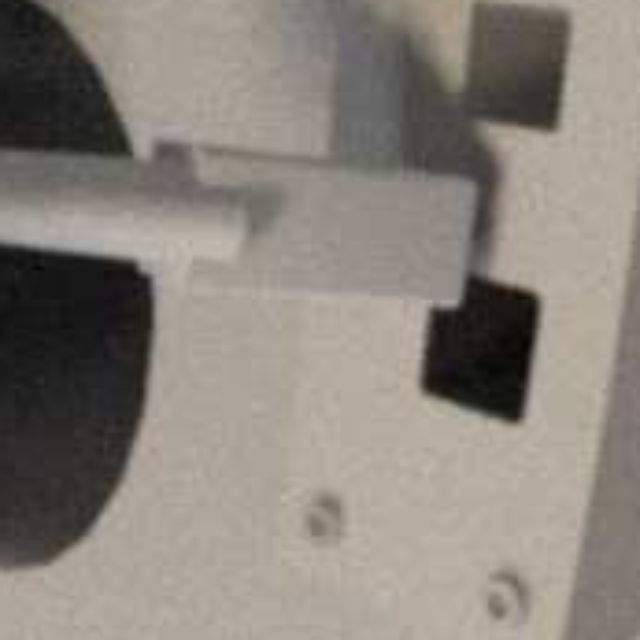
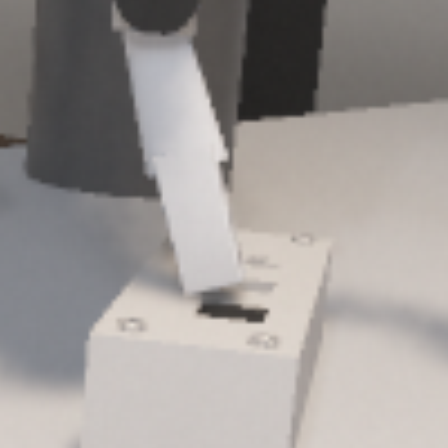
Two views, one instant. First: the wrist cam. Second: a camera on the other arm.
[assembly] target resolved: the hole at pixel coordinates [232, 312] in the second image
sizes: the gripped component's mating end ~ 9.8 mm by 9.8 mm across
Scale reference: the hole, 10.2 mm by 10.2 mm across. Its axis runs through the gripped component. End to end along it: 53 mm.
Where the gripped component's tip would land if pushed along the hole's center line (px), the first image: (455, 234)
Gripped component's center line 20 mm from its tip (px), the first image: (204, 214)
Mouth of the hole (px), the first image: (478, 344)
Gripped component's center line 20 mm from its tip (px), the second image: (187, 166)

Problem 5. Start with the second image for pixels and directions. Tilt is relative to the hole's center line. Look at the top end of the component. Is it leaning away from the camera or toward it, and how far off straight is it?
Away from the camera, 5 degrees

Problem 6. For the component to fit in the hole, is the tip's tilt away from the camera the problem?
No
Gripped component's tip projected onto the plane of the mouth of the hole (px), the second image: (214, 299)

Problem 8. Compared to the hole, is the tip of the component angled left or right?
Right.

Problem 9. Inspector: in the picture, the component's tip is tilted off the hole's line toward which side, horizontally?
Right
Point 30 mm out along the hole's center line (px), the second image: (250, 125)

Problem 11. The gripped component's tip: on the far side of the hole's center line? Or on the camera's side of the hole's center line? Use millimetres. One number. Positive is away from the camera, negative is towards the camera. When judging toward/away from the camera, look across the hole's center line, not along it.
+8
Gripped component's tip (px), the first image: (436, 235)
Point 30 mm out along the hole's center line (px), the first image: (194, 389)
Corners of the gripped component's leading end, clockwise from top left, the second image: (191, 287), (245, 274), (242, 282), (186, 295)
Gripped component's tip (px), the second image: (216, 285)

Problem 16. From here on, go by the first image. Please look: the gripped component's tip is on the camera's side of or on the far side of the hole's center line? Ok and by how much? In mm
1 mm to the far side

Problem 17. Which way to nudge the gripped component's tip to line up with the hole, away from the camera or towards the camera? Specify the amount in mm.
1 mm towards
